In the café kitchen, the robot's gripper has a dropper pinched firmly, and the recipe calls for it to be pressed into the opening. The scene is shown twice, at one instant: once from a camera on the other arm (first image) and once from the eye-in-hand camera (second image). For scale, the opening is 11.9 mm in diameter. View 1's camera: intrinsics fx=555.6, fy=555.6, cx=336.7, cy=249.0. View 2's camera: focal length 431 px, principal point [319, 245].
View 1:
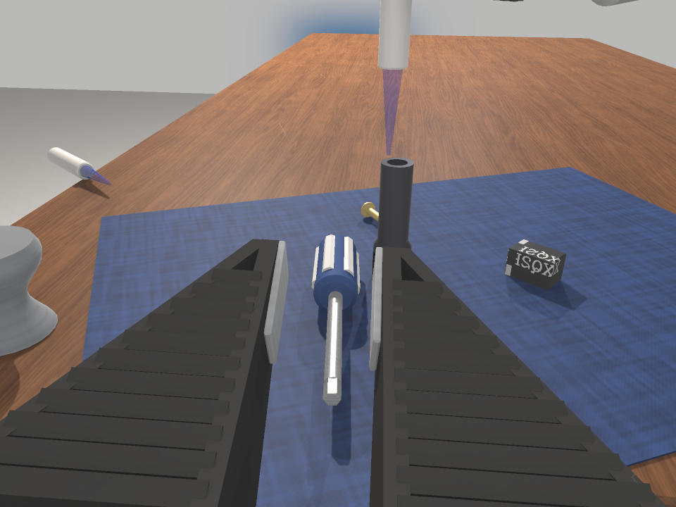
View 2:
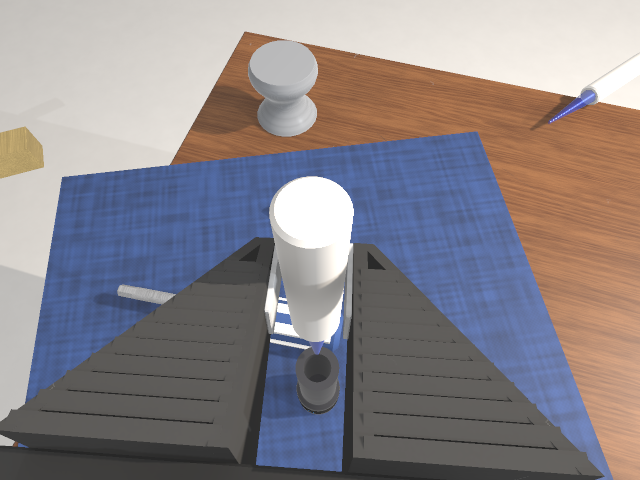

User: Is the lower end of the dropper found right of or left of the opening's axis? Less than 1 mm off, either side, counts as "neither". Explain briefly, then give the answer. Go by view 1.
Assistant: Tip at [388, 154], opening at [397, 162]
Gap along the axis ≈ 4.8 mm
Pushed straight in, it lands at [387, 162]
Its miss has a component of 9.4 px left
Scale that way ≈ 1.77 px/mm
Offset = 9.4 / 1.77 = 5.3 mm
Answer: left

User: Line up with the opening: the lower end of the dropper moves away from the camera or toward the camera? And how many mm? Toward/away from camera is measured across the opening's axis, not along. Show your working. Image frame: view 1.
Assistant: Tip at [388, 154], opening at [397, 162]
Gap along the axis ≈ 4.8 mm
Pushed straight in, it lands at [387, 162]
Its miss has a component of 0.9 px toward the camera
Scale that way ≈ 0.53 px/mm
Offset = 0.9 / 0.53 = 1.7 mm
Answer: away, 1.7 mm
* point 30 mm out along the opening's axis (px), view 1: [400, 109]
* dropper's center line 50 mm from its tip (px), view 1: [393, 61]
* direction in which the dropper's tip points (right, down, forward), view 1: [-0.01, 0.90, 0.45]
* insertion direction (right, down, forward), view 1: [-0.01, 0.90, 0.45]
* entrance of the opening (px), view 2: [317, 367]
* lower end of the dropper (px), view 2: [316, 352]
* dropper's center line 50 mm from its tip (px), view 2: [315, 315]
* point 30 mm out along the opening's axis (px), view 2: [316, 351]
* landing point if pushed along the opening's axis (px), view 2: [317, 354]
